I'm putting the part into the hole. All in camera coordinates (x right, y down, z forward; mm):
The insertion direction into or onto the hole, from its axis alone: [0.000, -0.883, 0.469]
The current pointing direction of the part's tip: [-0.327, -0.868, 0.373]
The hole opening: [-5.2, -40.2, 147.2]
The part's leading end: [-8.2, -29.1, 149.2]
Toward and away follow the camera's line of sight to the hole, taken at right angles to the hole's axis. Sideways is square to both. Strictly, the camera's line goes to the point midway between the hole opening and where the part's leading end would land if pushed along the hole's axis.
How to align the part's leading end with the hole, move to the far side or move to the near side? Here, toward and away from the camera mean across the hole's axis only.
Near side

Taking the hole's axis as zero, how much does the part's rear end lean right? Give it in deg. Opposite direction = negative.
+19.4

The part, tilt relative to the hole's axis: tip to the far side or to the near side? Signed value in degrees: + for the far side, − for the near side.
-3.5

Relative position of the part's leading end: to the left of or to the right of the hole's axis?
Left
